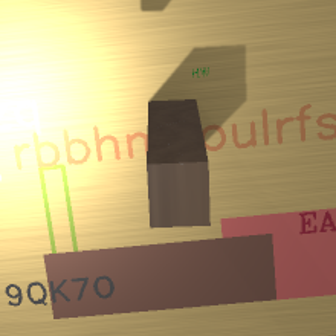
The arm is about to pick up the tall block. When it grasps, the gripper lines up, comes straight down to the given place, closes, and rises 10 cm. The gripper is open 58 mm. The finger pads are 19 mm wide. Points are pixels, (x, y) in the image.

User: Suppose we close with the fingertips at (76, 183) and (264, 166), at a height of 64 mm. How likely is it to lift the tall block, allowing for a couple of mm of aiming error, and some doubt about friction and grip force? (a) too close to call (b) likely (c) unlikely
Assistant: a
